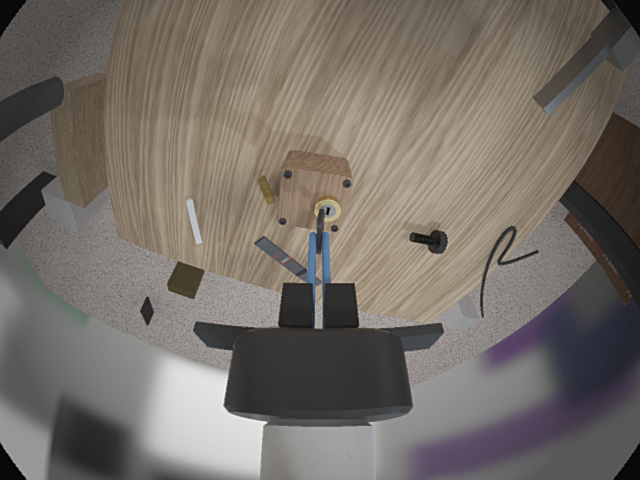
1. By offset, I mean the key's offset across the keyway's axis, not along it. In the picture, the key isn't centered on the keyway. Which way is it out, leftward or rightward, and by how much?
Leftward, 3.3 mm
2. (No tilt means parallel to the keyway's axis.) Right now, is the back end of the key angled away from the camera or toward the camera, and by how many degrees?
Toward the camera, 14 degrees
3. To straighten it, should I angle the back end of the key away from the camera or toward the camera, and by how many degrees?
Away from the camera, 14 degrees
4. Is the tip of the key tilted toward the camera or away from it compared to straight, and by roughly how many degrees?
Away from the camera, 14°
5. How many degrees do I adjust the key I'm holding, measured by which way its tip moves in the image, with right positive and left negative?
-4°
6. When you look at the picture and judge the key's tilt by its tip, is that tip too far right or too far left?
The tip is too far right.
